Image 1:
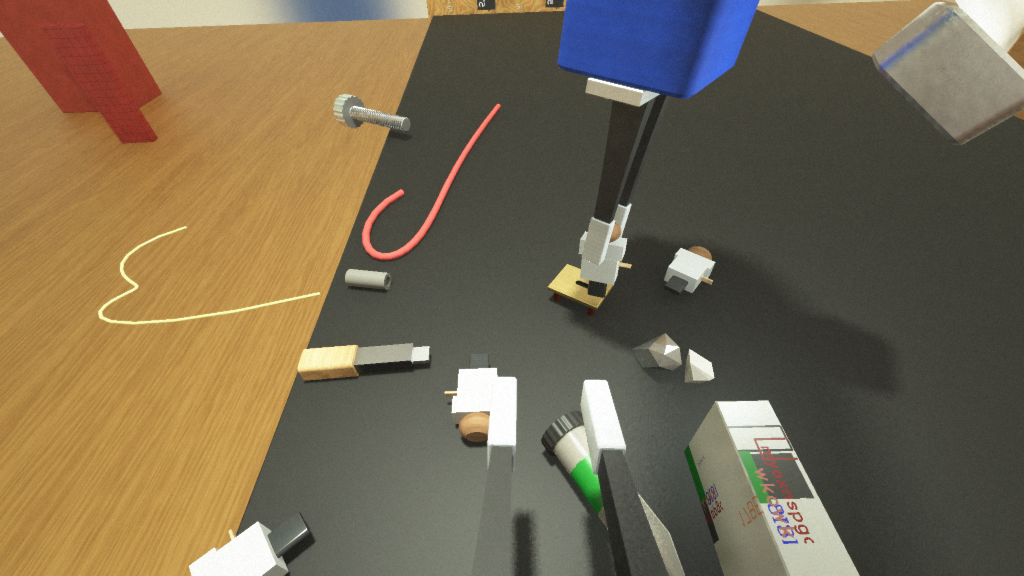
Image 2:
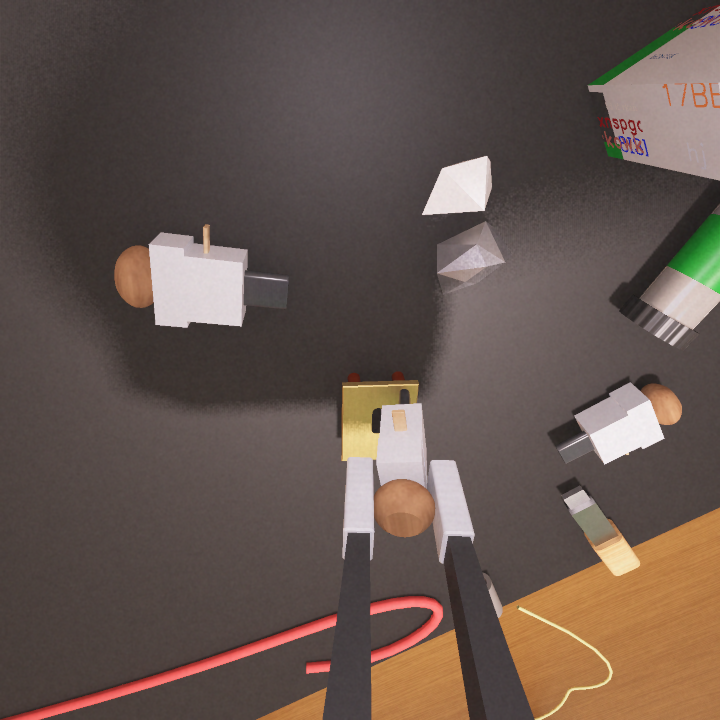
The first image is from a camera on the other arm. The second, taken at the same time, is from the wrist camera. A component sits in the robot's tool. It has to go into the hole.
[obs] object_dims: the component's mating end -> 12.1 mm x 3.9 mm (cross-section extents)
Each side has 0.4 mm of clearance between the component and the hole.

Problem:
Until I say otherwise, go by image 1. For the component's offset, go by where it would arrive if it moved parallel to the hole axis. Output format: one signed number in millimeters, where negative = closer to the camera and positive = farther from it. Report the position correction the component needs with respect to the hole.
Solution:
13
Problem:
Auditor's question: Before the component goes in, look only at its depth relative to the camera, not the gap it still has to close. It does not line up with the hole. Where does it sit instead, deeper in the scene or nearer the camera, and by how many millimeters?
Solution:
Nearer the camera, 13 mm
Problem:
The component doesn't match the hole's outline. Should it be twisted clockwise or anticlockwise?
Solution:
clockwise
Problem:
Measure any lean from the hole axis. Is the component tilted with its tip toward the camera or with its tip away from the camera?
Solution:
It's tilted 12° with its tip toward the camera.
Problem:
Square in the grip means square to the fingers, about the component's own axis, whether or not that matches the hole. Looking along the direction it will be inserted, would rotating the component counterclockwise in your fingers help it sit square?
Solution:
No
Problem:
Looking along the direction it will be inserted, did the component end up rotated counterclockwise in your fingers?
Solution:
Yes
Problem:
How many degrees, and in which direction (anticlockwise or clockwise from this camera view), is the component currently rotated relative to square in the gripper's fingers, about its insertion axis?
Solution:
11°, anticlockwise
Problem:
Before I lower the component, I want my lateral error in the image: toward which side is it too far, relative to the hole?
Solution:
The right.
